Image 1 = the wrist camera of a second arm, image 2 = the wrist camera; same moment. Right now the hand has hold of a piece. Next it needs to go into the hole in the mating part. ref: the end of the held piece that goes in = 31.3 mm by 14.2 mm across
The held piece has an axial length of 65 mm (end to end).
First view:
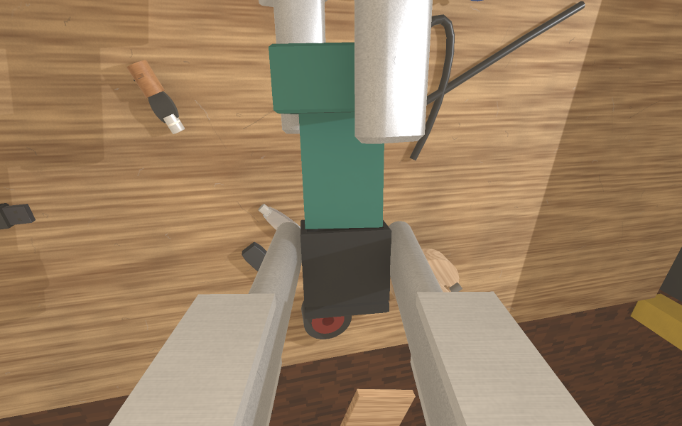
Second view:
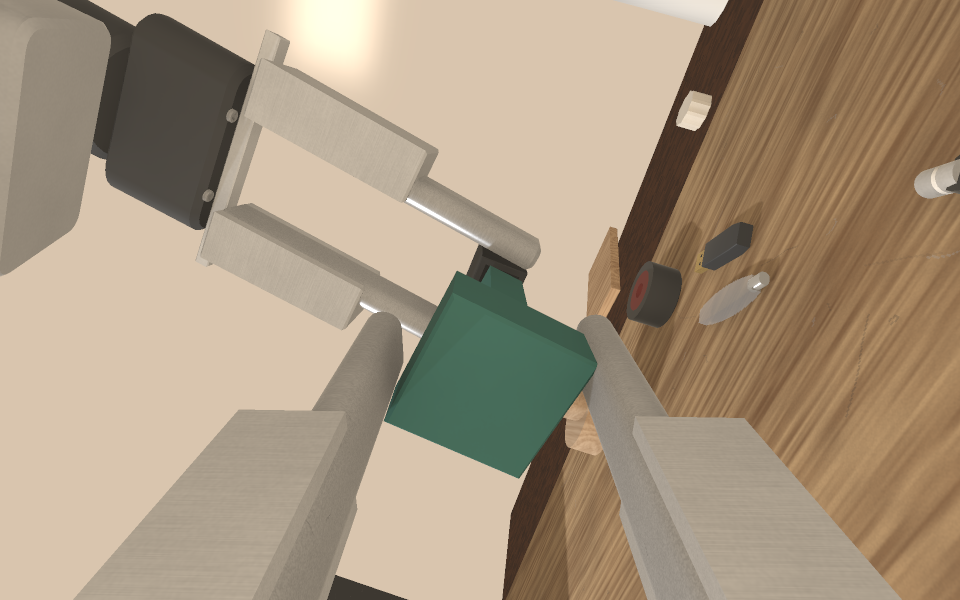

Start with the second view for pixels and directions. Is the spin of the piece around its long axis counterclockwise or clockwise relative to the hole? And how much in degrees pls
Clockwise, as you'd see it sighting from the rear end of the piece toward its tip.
Clockwise, 6°
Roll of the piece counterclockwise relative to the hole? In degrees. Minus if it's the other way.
-6
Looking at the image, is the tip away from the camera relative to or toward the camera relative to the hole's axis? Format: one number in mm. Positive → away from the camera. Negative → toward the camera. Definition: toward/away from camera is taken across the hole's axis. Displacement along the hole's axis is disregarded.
0.0
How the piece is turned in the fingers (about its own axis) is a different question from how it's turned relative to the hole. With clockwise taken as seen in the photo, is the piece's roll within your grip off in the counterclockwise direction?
No
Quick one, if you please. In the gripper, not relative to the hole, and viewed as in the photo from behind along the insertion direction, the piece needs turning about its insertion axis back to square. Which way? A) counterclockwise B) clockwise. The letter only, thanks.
A
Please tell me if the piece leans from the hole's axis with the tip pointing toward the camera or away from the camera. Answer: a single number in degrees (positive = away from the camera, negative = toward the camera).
0
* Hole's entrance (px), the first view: (343, 224)
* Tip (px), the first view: (343, 222)
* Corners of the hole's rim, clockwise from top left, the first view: (306, 221), (376, 217), (384, 228), (306, 232)
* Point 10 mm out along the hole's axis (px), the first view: (343, 201)
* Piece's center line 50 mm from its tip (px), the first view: (341, 97)
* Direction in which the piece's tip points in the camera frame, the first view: [0.02, 0.96, 0.29]
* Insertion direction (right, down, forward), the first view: [0.02, 0.96, 0.29]
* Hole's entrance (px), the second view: (487, 305)
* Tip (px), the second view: (487, 305)
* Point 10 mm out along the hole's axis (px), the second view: (487, 314)
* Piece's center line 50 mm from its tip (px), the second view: (488, 368)
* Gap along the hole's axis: 0.8 mm
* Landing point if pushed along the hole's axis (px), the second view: (487, 305)
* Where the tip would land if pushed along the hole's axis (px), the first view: (343, 224)
